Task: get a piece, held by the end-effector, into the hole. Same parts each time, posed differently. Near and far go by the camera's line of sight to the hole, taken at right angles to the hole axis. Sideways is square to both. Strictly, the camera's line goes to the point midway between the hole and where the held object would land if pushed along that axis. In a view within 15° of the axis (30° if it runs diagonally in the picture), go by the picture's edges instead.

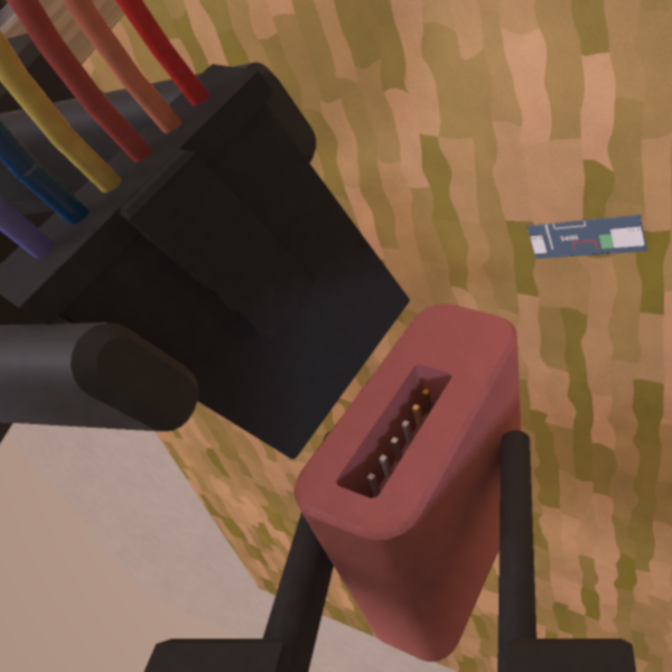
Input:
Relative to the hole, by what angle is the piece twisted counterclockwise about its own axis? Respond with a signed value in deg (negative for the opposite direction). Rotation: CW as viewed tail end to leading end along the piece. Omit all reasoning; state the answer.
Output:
-11
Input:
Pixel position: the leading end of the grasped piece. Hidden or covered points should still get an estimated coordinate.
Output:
[340, 368]
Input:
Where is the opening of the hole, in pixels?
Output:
[398, 425]
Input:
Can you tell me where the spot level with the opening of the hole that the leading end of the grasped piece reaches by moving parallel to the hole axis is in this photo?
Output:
[373, 457]
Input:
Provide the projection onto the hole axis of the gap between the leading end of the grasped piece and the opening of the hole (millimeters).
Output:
18

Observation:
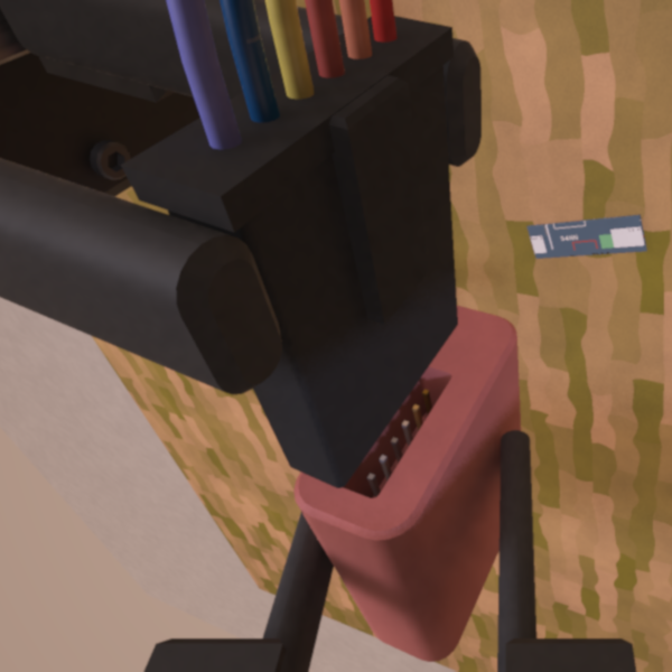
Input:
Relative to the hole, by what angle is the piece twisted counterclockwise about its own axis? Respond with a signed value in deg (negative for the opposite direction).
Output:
-1
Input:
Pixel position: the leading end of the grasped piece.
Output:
[382, 388]
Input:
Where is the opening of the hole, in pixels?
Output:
[398, 425]
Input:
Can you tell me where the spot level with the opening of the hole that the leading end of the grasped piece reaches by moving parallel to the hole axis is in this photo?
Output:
[418, 507]
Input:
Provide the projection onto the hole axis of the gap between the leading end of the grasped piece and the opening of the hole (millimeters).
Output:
23

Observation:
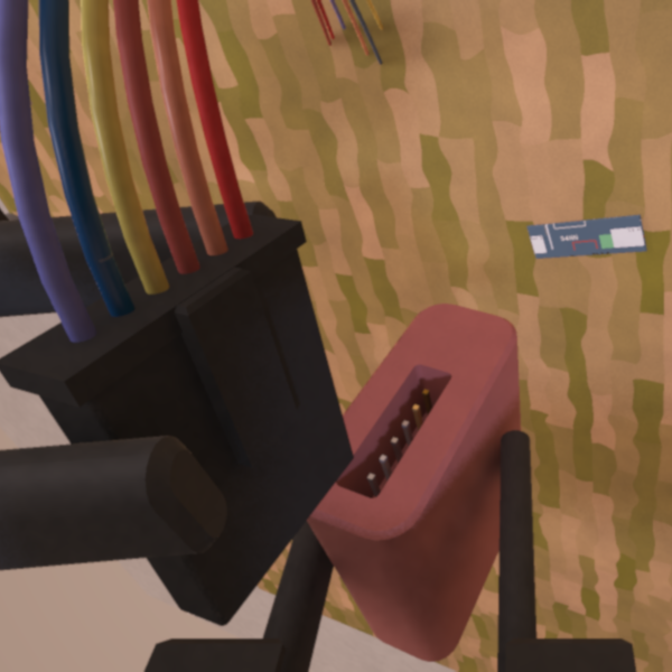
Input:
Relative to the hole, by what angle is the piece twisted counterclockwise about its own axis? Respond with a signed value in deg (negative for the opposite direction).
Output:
3
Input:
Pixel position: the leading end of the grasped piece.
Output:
[277, 524]
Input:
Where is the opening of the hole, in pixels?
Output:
[398, 425]
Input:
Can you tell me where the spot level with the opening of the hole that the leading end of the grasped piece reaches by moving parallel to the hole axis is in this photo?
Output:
[304, 565]
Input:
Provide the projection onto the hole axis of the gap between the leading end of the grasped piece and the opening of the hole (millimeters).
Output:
10

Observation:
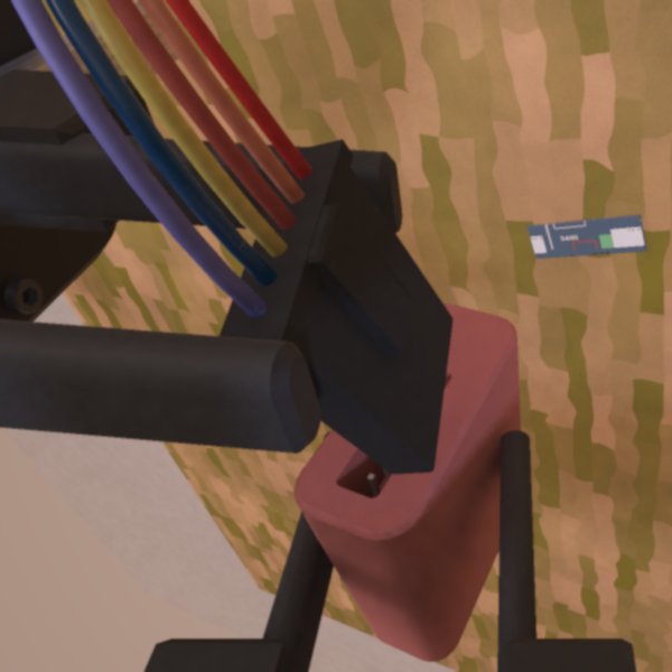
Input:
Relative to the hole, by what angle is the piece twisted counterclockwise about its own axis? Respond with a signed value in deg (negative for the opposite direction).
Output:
17
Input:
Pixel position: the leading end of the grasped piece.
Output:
[424, 391]
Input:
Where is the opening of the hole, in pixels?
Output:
[398, 425]
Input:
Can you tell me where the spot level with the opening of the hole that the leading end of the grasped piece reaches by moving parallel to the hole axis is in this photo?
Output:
[434, 435]
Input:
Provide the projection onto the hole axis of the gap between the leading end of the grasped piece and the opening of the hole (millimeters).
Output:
9
